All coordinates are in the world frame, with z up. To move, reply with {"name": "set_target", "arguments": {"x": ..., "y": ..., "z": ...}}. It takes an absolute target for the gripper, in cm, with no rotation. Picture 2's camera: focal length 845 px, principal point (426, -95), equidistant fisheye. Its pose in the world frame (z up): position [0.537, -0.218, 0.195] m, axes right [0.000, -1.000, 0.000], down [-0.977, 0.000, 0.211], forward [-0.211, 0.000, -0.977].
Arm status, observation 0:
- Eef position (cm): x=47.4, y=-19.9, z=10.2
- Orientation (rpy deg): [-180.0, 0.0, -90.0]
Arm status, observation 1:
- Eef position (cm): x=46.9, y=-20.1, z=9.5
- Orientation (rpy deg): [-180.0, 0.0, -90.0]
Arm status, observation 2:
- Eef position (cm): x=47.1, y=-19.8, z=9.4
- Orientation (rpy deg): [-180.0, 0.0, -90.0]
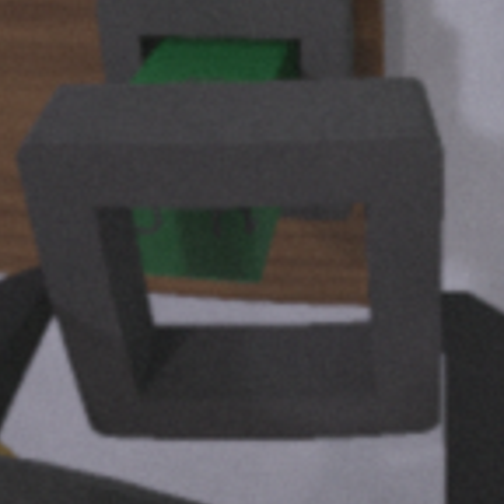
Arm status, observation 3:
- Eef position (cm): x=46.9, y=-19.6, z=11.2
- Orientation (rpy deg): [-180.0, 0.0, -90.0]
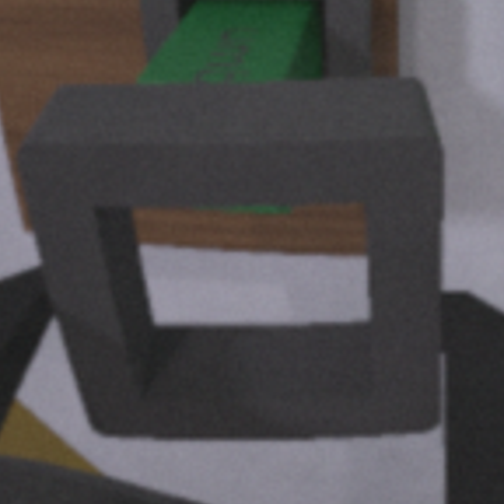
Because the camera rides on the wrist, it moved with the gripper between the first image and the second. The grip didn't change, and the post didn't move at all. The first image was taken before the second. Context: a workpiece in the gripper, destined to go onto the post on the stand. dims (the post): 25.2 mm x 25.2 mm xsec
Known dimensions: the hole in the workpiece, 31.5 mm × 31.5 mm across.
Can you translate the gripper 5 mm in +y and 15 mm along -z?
{"name": "set_target", "arguments": {"x": 46.9, "y": -19.1, "z": 9.7}}
